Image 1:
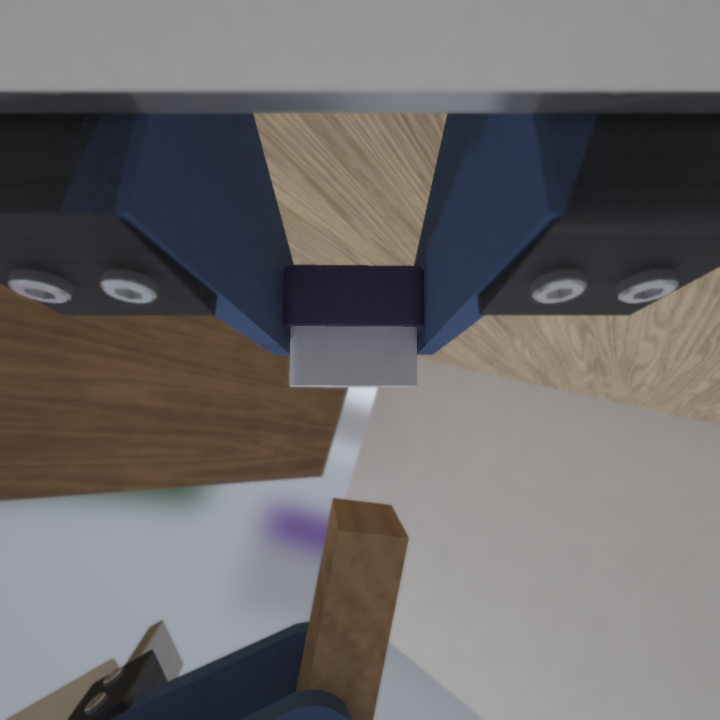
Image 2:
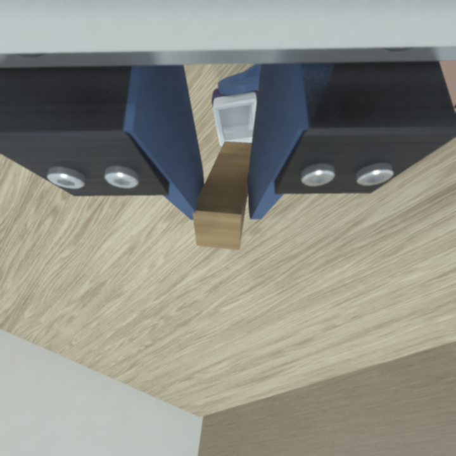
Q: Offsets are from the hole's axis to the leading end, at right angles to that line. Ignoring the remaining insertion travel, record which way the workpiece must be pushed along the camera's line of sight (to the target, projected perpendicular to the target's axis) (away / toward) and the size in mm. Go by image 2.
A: Toward, 3.3 mm
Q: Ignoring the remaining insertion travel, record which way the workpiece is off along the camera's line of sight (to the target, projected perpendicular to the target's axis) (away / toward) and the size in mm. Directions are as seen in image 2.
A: Away, 3.3 mm
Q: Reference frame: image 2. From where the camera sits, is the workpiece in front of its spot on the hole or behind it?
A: behind
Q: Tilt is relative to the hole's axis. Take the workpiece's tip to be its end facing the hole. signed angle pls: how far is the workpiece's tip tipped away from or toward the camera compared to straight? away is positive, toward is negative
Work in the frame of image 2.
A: +10°
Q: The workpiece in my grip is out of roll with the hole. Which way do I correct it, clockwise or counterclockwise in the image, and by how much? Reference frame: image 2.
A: Counterclockwise, by 9°.
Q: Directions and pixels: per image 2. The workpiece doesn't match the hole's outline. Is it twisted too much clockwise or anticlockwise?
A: clockwise
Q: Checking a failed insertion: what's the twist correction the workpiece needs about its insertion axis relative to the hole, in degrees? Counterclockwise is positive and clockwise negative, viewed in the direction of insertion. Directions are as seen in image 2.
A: 9°
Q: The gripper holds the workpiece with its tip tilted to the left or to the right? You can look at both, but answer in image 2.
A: The tip is tilted to the right.
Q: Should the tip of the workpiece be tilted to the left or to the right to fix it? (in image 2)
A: The tip should be tilted to the left.
